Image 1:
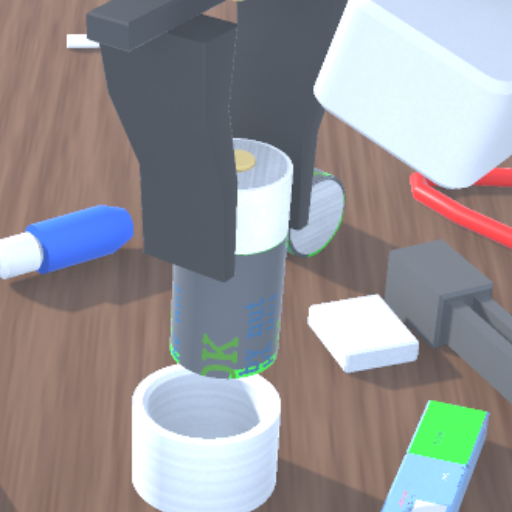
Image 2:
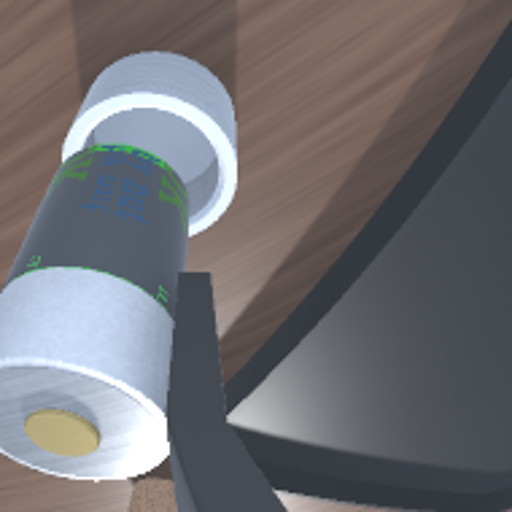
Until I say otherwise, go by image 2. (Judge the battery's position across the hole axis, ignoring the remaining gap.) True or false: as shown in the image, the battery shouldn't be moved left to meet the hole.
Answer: True

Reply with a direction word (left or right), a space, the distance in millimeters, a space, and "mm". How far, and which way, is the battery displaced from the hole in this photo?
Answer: left 4 mm

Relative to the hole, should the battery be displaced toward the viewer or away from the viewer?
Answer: Away from the viewer
